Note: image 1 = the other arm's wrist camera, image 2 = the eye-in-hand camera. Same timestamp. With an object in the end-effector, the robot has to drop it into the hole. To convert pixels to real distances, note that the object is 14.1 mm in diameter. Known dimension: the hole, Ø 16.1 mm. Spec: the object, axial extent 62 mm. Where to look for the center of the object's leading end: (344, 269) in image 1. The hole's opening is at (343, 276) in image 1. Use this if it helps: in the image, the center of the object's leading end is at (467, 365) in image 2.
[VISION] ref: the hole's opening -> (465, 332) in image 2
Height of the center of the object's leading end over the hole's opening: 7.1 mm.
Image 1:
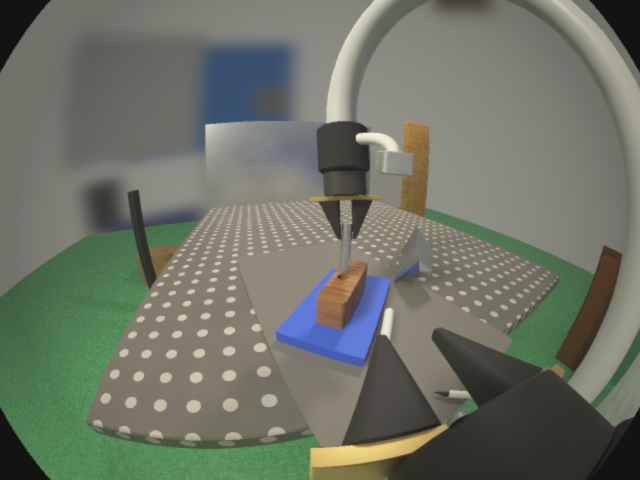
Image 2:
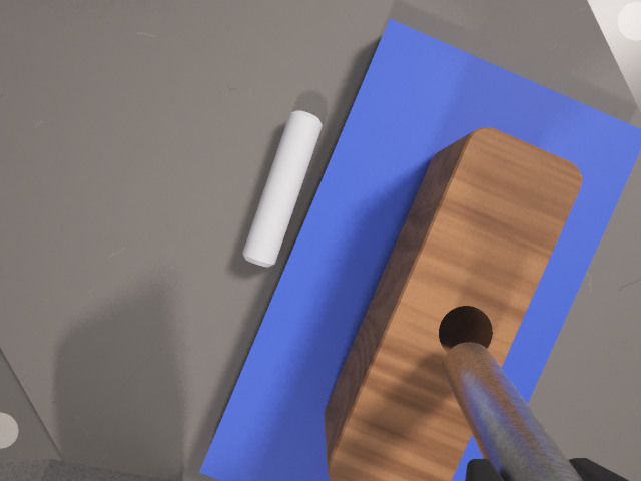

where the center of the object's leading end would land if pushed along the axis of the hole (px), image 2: (459, 357)
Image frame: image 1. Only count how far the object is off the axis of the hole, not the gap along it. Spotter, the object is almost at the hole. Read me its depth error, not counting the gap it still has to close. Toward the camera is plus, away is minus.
-7.6 mm
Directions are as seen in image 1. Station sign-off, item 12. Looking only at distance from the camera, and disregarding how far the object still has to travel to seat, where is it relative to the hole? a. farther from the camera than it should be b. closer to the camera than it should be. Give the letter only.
a
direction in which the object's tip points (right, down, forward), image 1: [-0.05, 0.99, 0.13]
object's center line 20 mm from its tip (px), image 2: (492, 406)
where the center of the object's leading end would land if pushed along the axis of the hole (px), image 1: (343, 274)
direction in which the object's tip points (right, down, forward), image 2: [0.03, -0.24, 0.97]
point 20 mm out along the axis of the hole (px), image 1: (343, 263)
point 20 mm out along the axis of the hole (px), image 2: (492, 351)
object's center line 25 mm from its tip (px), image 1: (345, 251)
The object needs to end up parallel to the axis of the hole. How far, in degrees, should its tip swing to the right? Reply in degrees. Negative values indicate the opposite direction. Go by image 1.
1
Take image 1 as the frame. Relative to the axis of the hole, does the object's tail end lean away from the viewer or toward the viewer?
away
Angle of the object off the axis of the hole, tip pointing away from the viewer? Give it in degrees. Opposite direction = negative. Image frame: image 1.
-12
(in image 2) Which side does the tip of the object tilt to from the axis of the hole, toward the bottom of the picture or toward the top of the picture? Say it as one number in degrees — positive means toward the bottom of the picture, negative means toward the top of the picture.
-11
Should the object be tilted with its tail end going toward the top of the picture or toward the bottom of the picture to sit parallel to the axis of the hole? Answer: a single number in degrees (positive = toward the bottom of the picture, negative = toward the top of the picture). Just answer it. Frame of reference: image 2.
-11
